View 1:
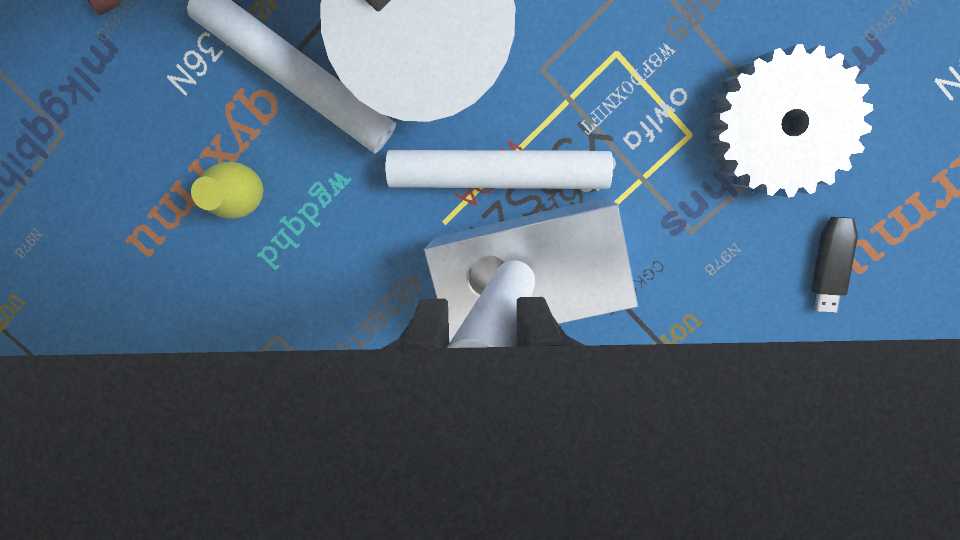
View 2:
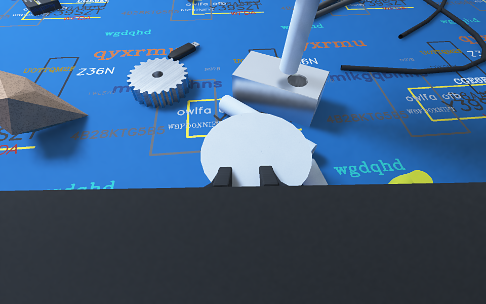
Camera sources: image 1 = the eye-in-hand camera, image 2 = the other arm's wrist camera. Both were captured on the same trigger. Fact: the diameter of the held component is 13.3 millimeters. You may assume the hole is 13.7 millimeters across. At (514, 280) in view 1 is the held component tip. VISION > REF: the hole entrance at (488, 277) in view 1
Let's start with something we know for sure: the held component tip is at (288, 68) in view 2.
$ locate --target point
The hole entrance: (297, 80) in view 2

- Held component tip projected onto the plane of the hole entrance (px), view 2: (287, 75)
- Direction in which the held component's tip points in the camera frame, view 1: [0.16, -0.20, 0.97]
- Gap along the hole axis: 6.3 mm
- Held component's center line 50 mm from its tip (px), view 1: (493, 327)
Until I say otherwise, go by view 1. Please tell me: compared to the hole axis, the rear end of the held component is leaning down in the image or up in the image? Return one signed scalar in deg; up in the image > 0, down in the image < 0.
0
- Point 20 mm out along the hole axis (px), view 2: (303, 55)
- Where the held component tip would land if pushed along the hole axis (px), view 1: (514, 276)
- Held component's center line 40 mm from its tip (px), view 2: (304, 12)
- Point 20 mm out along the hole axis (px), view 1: (485, 291)
